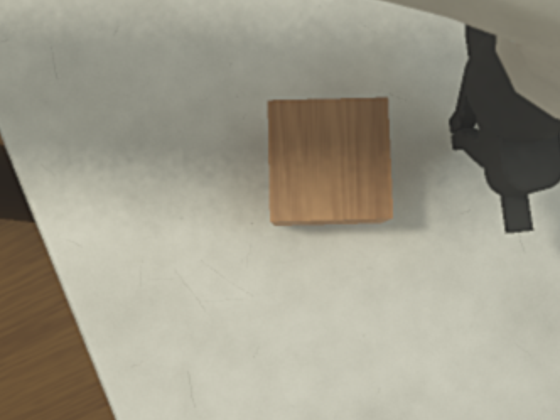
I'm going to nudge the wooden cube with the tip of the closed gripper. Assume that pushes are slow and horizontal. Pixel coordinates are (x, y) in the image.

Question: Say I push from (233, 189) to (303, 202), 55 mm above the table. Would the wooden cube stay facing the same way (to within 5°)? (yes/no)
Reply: no
